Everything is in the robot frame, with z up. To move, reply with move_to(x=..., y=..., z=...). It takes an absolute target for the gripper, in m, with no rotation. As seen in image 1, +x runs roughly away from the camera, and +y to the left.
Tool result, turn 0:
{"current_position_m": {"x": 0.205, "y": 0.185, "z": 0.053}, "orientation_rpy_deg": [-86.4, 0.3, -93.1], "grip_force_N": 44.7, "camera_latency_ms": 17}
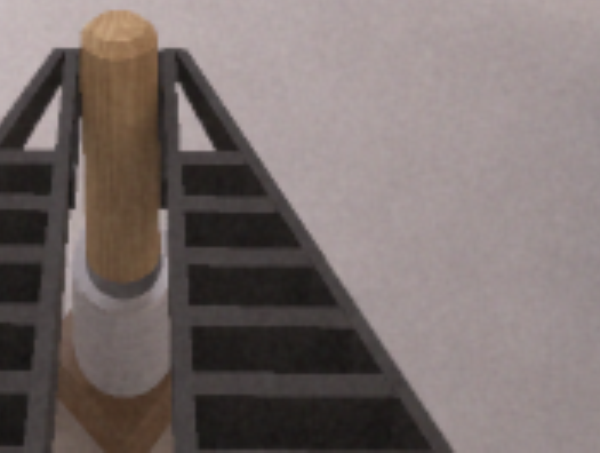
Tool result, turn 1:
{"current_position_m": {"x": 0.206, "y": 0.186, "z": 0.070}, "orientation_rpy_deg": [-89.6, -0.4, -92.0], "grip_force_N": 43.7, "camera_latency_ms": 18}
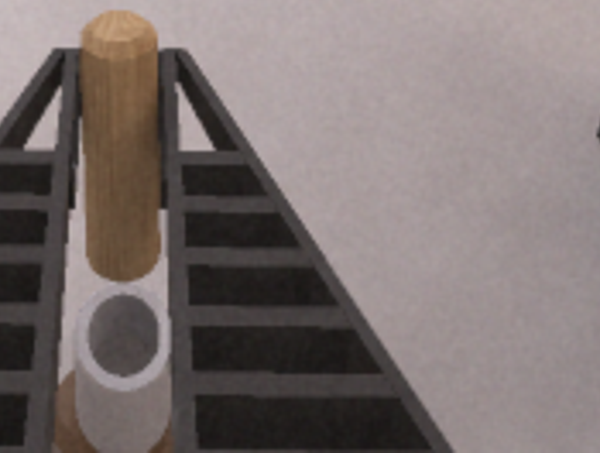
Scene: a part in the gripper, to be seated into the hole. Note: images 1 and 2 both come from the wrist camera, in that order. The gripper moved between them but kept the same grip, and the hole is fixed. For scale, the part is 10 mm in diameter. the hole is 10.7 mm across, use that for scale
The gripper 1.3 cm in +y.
move_to(x=0.206, y=0.199, z=0.070)
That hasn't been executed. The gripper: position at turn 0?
{"x": 0.205, "y": 0.185, "z": 0.053}
